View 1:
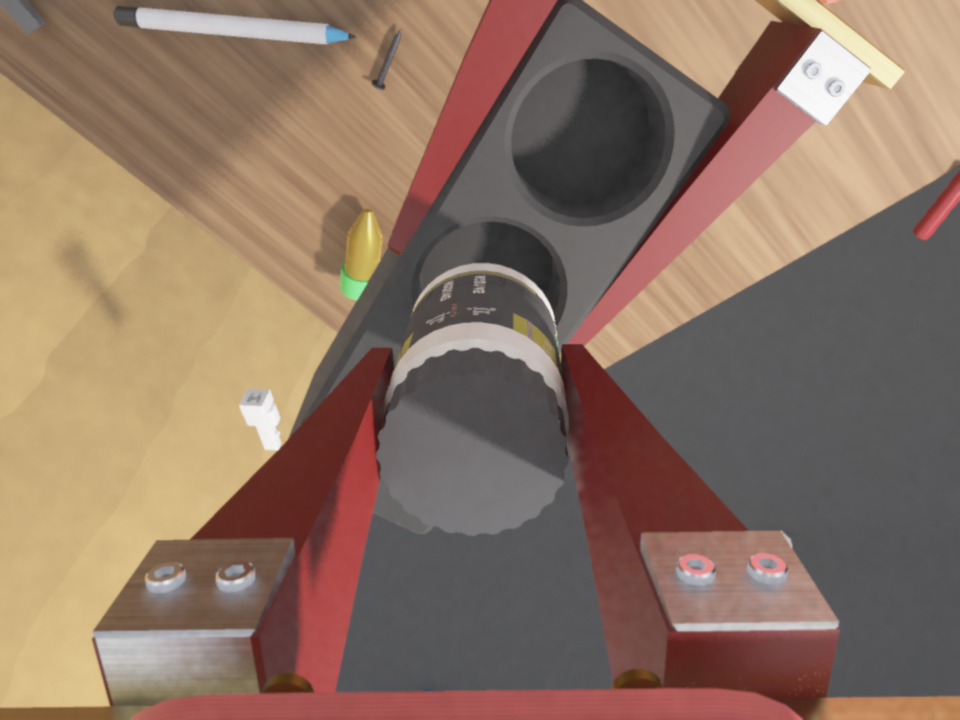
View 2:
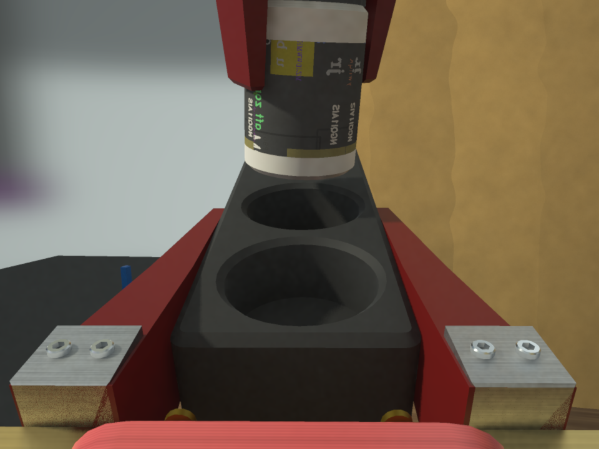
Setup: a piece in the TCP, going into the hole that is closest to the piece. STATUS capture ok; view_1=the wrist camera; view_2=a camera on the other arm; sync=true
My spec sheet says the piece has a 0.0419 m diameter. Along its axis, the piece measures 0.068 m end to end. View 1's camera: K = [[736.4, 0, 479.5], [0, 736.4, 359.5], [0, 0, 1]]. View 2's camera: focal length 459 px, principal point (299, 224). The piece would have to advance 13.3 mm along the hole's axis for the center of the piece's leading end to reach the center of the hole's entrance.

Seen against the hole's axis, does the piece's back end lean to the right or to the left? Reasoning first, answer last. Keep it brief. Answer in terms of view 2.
Leading end at (299, 164)
50 mm back along its center line: (305, 23)
If it were straight, that would be at (297, 23)
The difference has a component of 7.7 px to the right
At about 2.93 px/mm, that's 7.7 / 2.93 = 2.6 mm
Its back end leans asin(2.6 / 50) = 3° that way, so its leading end points to the left
So: right
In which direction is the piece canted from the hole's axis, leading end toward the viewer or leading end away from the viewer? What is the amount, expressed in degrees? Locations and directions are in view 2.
toward, 2°
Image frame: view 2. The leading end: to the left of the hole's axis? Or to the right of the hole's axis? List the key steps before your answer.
Leading end at (299, 164), hole at (303, 203)
Gap along the axis ≈ 13.3 mm
Pushed straight in, it lands at (299, 197)
Its miss has a component of 3.0 px to the left
Scale that way ≈ 2.56 px/mm
Offset = 3.0 / 2.56 = 1.2 mm
So: left
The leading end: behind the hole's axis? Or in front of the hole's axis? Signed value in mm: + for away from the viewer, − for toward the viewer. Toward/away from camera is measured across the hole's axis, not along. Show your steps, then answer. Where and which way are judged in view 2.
View 2: leading end at (299, 164), hole at (303, 203)
View 1: leading end at (482, 330), hole at (489, 293)
Let g be the gap along the axis, d the offset away from view 2's camera, and s the offset to the right in view 2
s ≈ -1.2 mm
In view 2 it looks 14.8 mm out along the axis: 0.93 g + 0.38 d = 14.8
In view 1 it looks 10.3 mm out along the axis: 0.35 g + 0.75 d - 0.56 s = 10.3
Solving: g = 13.2 mm, d = 6.7 mm
So: +6.7
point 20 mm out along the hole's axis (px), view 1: (492, 318)
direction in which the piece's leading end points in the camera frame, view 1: [0.04, -0.43, 0.90]
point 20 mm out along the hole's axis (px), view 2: (302, 152)
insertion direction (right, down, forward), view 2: [0.01, 0.91, 0.42]
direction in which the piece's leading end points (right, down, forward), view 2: [-0.04, 0.92, 0.39]
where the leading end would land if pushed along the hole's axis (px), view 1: (481, 313)
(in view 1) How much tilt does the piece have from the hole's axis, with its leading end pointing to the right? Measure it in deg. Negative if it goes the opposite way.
+3
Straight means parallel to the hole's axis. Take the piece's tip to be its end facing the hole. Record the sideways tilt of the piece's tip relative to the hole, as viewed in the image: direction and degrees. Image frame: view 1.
Right, 3°
